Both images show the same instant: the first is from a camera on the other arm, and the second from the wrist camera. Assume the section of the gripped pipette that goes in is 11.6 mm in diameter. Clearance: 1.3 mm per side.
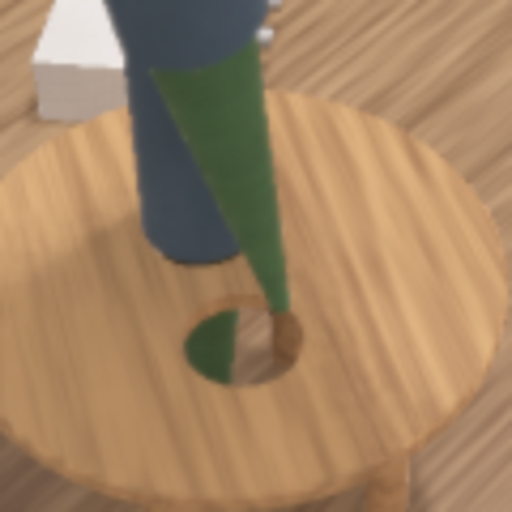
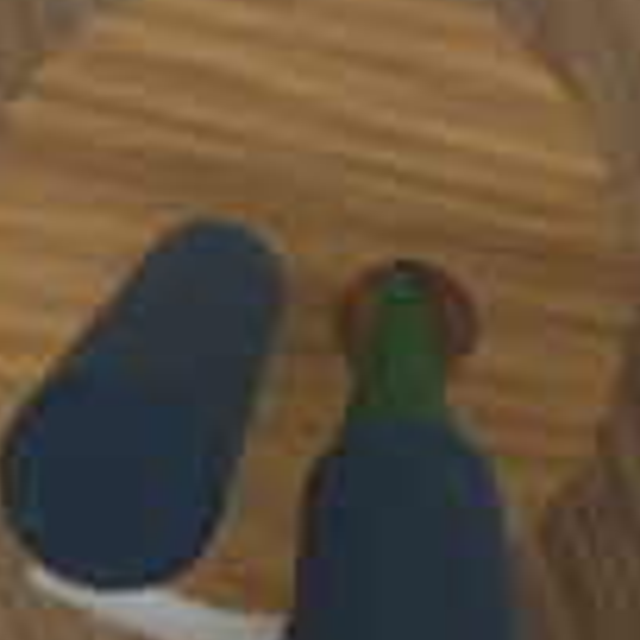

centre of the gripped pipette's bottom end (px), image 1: (280, 305)
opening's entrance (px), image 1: (242, 339)
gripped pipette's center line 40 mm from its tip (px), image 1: (205, 60)
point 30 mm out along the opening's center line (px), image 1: (233, 143)
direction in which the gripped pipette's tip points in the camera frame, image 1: [0.21, 0.61, 0.76]
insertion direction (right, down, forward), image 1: [0.04, 0.69, 0.72]
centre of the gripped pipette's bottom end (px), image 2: (394, 278)
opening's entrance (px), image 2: (404, 331)
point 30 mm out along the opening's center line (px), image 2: (407, 407)
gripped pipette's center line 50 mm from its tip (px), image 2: (401, 535)
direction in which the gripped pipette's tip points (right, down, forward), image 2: [0.01, -0.34, 0.94]
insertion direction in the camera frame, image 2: [0.02, -0.15, 0.99]
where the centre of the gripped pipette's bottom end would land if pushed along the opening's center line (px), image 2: (394, 275)
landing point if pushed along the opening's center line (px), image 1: (281, 316)
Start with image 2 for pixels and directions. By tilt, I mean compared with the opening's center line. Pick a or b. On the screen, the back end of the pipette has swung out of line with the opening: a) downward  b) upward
a
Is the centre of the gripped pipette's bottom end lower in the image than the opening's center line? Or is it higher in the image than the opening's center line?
higher
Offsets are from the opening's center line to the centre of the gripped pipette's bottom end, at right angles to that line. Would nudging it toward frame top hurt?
Yes
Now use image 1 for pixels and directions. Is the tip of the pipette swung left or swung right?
It's swung right.
